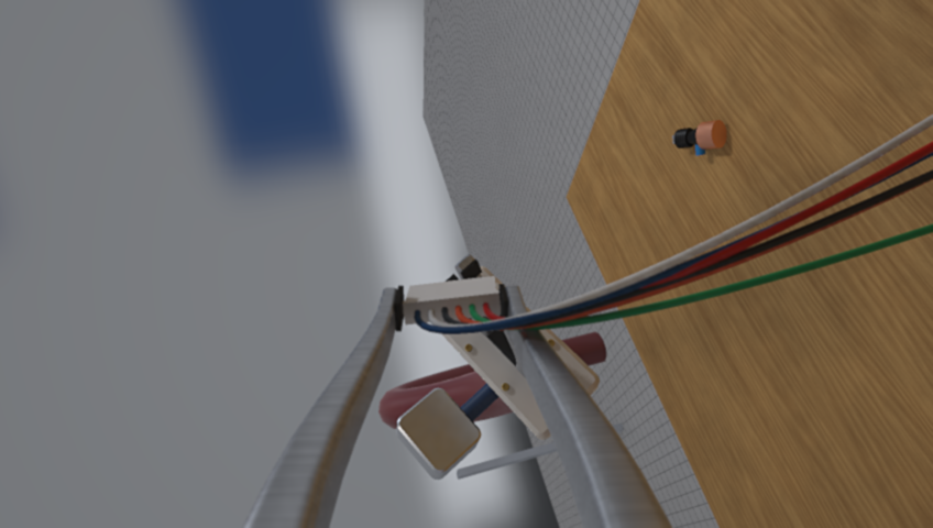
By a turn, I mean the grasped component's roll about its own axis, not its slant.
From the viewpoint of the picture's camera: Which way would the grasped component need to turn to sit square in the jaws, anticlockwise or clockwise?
clockwise
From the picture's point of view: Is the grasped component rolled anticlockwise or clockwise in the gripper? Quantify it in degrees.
6.7 degrees anticlockwise
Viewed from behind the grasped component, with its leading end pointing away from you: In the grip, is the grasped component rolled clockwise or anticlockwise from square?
anticlockwise
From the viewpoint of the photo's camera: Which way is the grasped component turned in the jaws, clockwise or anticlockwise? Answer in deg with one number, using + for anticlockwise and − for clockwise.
6.7
